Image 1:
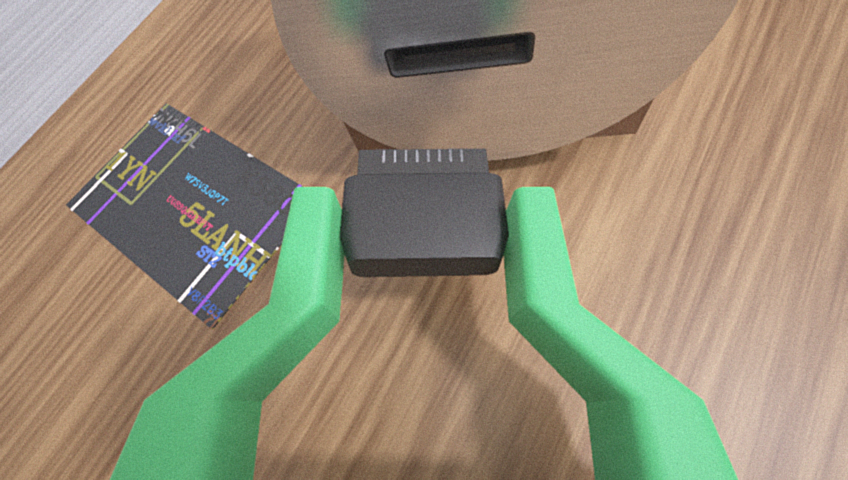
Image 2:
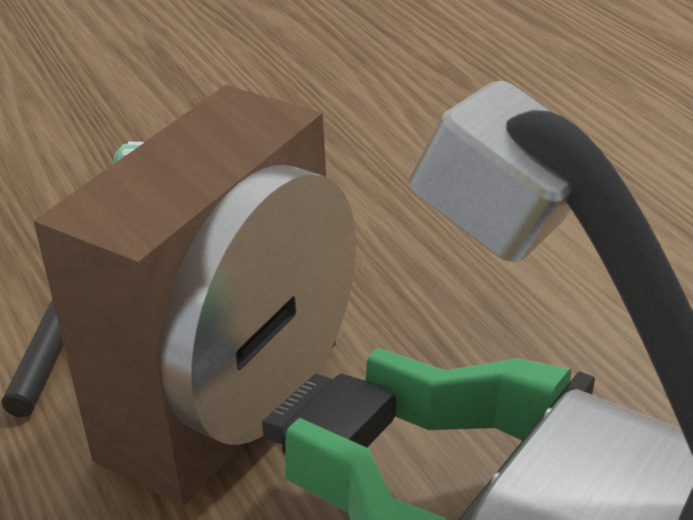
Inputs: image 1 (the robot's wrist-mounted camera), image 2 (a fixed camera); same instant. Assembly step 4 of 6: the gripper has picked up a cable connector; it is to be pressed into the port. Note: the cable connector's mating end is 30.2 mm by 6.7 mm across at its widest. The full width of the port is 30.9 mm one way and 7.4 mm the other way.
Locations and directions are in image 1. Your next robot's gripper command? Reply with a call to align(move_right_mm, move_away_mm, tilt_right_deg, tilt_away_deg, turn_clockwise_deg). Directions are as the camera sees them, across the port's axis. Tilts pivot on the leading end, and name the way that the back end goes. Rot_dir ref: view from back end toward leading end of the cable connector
align(8.7, -16.7, -1, 5, -8)
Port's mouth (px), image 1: (458, 56)
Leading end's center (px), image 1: (422, 157)
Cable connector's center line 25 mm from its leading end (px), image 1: (424, 250)
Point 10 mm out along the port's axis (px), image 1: (460, 92)
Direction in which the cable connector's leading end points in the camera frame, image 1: [-0.02, -0.89, 0.46]
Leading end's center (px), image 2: (289, 404)
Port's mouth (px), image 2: (266, 332)
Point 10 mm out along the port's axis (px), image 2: (293, 342)
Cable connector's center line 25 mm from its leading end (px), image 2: (358, 427)
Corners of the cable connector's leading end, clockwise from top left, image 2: (261, 420), (315, 372), (316, 389), (262, 438)
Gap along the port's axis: 14.6 mm
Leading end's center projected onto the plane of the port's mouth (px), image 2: (251, 388)
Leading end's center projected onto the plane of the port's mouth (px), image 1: (422, 108)
